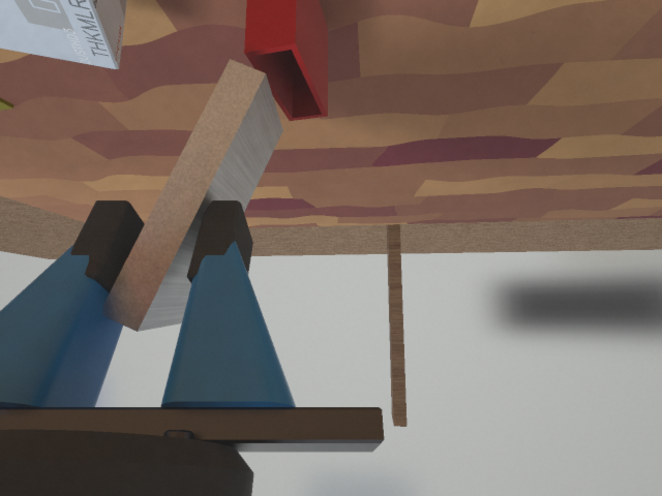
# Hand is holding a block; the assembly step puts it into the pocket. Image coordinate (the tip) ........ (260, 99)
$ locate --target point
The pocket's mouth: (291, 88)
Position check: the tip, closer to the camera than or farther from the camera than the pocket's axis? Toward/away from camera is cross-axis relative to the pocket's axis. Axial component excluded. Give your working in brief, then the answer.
Tip at (260, 99), pocket at (291, 88)
Gap along the axis ≈ 6.2 mm
Pushed straight in, it lands at (261, 81)
Its miss has a component of 4.4 px closer to the camera
Scale that way ≈ 1.96 px/mm
Offset = 4.4 / 1.96 = 2.2 mm
So: Closer

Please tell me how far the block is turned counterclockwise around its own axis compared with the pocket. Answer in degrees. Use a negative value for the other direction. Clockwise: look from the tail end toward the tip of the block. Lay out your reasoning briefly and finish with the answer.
Across its tip, its midline runs from (245, 93) to (276, 105)
Matched to the pocket, that would run from (246, 95) to (275, 103)
So it's rolled about 13° clockwise
So: -13

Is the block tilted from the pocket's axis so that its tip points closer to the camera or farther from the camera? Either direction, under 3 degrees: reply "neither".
Closer

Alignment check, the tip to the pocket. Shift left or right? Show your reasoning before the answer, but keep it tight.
Tip at (260, 99), pocket at (291, 88)
Gap along the axis ≈ 6.2 mm
Pushed straight in, it lands at (261, 81)
Its miss has a component of 30.8 px left
Scale that way ≈ 3.22 px/mm
Offset = 30.8 / 3.22 = 9.6 mm
So: Right

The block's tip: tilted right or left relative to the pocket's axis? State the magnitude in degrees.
23 degrees right

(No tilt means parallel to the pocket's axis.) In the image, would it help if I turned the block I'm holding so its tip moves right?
No
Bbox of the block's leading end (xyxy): [230, 58, 283, 130]
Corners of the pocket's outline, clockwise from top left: (252, 56), (291, 49), (322, 114), (292, 118)
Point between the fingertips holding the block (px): (180, 223)
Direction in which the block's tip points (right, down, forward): [0.40, -0.91, 0.12]
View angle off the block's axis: 68 degrees
